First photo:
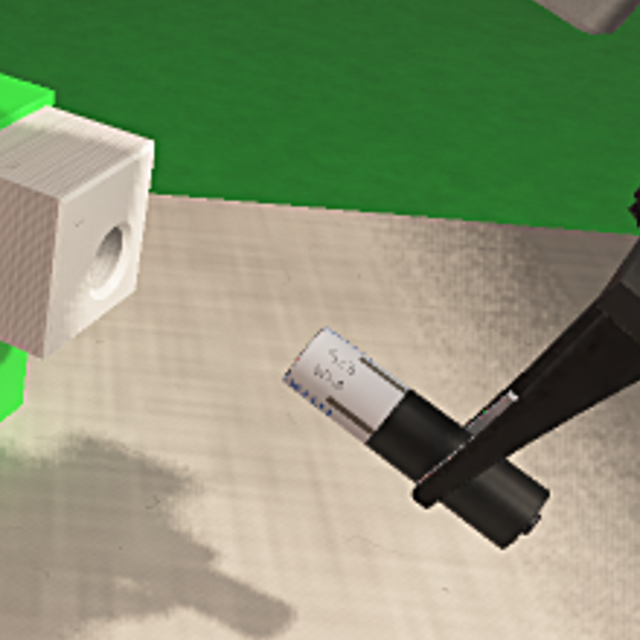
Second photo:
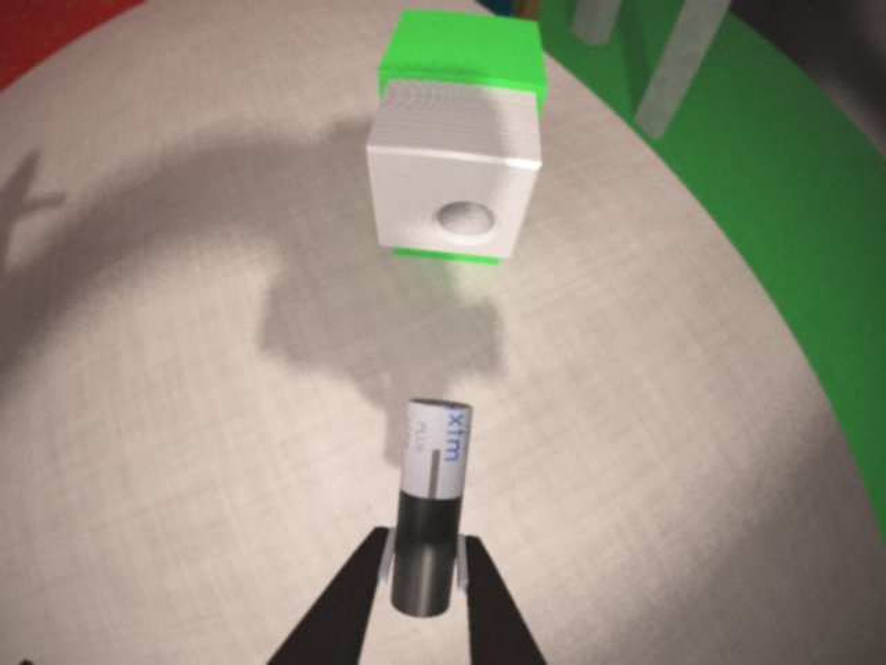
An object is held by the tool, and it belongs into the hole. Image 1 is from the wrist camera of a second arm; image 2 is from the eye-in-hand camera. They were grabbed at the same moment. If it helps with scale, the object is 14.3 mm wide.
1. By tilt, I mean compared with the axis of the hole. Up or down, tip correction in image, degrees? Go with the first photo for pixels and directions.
Down 15.9°
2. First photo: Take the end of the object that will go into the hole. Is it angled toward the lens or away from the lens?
Toward the lens
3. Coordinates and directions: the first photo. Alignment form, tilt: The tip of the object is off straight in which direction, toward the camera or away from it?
The tip is off straight by 10.7° toward the camera.
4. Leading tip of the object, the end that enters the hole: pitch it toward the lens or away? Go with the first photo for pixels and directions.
Away
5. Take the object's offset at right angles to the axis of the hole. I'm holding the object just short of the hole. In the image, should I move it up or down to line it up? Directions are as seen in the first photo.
up
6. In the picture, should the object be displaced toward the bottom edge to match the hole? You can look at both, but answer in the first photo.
No
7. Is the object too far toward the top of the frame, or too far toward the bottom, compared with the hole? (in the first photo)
Too far toward the bottom
